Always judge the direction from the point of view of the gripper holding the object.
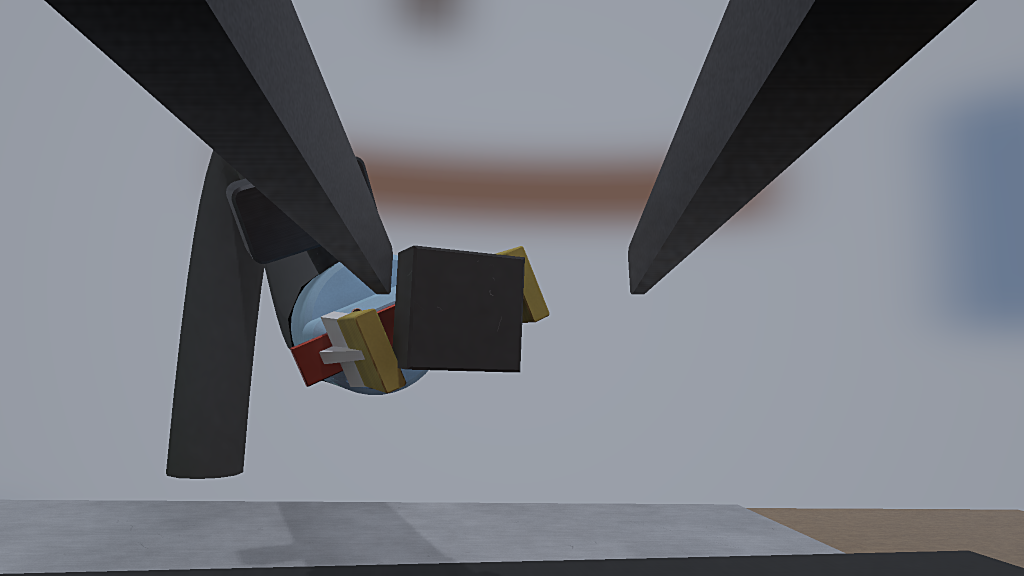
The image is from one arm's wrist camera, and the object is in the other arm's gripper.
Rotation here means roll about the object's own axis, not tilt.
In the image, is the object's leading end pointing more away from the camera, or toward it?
toward

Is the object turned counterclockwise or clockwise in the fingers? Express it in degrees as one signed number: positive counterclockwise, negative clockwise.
27

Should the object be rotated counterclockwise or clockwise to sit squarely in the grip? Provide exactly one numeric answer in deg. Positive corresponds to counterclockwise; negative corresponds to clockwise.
-27
